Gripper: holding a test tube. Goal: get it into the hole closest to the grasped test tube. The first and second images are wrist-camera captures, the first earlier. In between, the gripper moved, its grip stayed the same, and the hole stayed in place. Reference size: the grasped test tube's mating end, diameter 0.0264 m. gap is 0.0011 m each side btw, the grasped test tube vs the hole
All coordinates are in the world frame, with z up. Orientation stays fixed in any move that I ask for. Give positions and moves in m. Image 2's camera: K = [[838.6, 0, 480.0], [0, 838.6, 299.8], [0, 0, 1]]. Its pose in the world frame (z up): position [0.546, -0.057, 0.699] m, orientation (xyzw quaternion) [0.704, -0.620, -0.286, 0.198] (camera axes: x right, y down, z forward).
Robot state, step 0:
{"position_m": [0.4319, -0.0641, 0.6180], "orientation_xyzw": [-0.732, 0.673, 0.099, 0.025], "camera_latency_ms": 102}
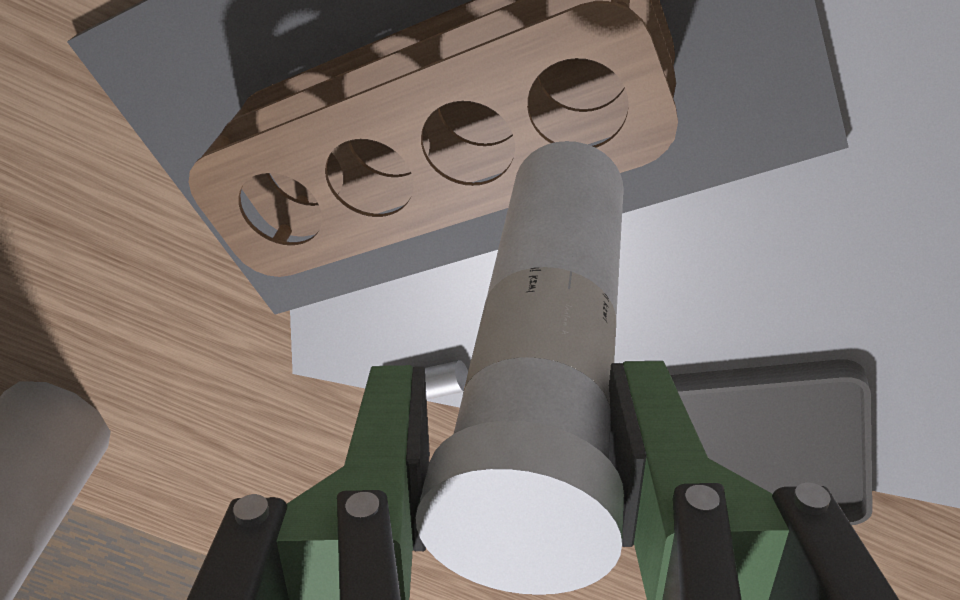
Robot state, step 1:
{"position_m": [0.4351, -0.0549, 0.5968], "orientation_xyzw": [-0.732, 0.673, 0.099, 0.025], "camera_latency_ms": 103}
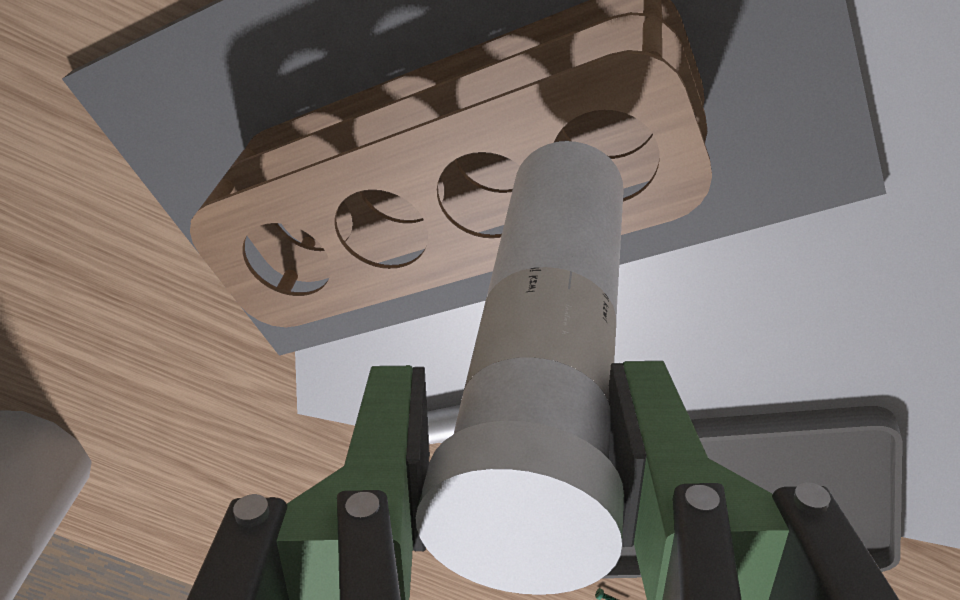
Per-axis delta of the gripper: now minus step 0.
[0.0032, 0.0092, -0.0212]
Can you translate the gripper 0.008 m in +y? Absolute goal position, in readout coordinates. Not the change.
[0.4351, -0.0469, 0.5968]
